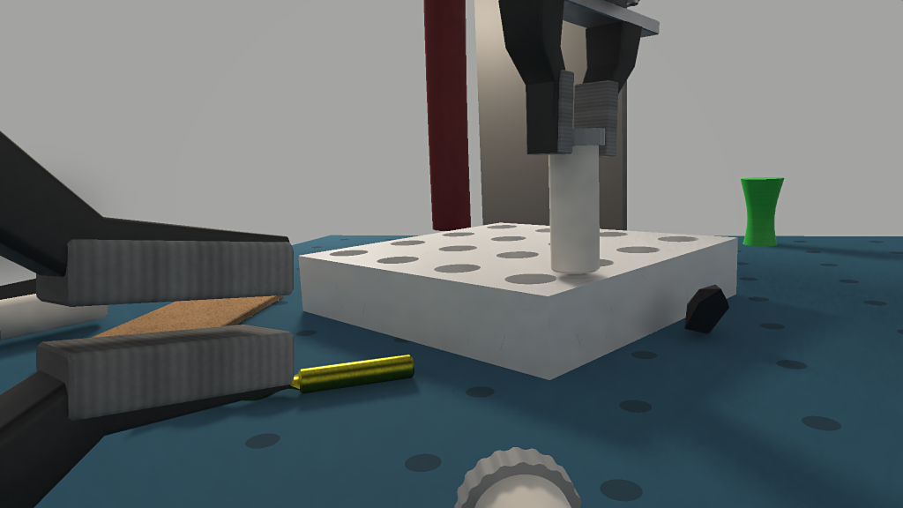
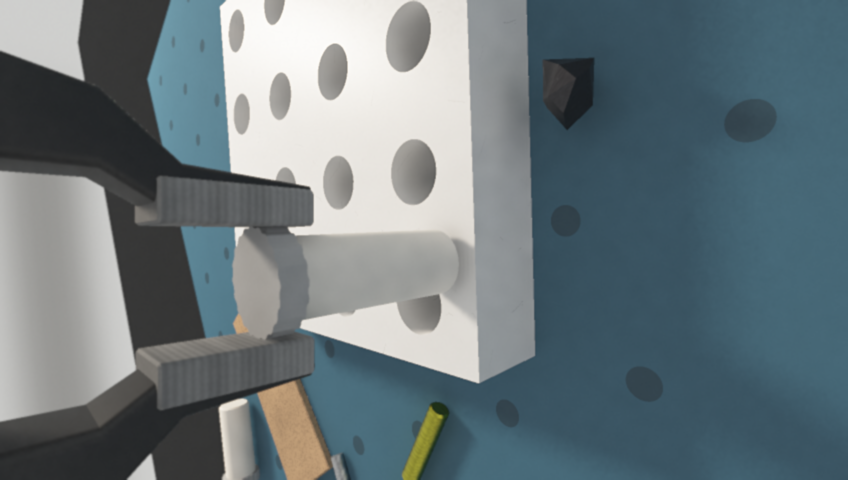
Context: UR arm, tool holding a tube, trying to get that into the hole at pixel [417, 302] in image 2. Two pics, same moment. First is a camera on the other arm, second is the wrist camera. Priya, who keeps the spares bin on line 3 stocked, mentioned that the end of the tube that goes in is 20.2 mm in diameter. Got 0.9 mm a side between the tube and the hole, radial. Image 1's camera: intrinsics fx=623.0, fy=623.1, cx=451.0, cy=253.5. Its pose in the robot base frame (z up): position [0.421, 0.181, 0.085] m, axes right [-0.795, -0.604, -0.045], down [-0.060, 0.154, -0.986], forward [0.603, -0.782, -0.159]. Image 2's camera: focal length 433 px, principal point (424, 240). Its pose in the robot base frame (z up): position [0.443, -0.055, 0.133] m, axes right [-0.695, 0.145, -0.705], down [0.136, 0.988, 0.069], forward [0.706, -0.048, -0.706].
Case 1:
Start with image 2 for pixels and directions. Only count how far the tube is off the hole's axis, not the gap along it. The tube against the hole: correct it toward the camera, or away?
away
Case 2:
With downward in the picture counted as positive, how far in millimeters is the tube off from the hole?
-12 mm
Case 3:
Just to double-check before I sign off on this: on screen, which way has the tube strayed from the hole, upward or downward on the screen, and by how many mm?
Upward, 12 mm
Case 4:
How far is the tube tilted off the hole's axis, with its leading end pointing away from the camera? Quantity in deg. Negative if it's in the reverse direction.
-1
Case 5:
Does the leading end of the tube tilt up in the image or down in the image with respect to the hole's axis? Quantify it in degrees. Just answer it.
1° down
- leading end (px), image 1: (575, 270)
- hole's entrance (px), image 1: (530, 278)
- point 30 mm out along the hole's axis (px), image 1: (529, 207)
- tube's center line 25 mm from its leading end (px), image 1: (574, 210)
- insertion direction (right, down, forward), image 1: [0.05, 0.99, 0.16]
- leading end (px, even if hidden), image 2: (436, 261)
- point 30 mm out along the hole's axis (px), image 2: (343, 320)
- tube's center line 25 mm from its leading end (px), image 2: (372, 268)
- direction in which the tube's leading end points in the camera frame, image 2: [0.72, -0.05, 0.69]
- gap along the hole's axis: 0.2 cm
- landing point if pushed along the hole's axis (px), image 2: (441, 260)
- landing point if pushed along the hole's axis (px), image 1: (575, 275)
